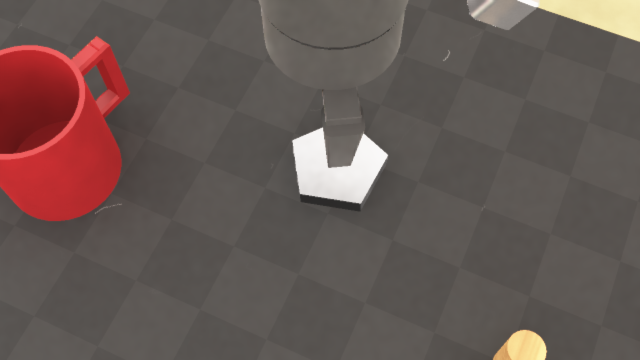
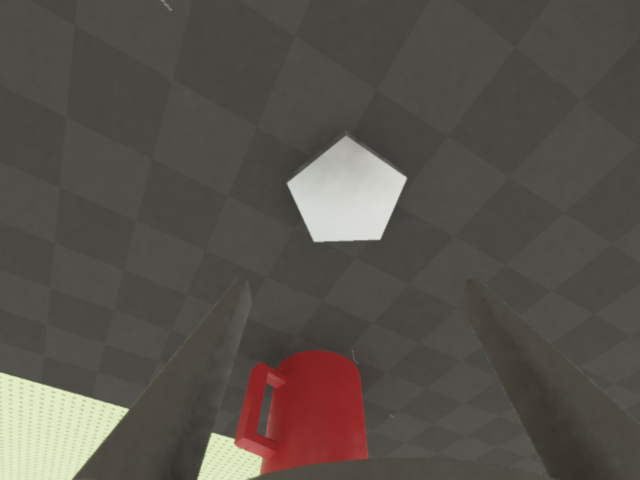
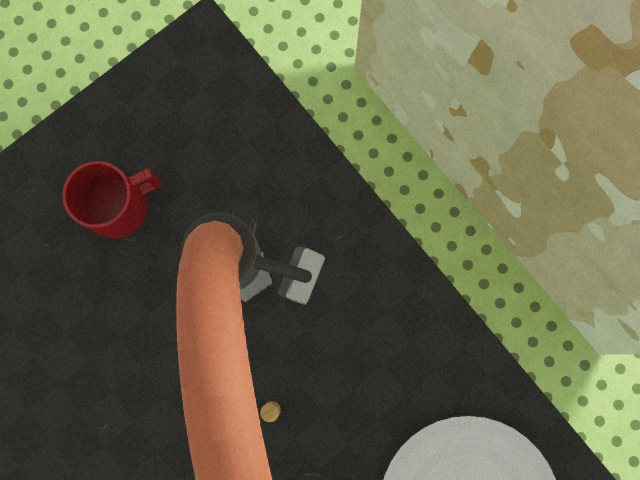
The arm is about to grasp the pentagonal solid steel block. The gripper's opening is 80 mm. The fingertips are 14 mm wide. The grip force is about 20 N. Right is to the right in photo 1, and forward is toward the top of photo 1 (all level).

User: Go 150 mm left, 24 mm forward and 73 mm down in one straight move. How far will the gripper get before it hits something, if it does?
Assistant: About 155 mm
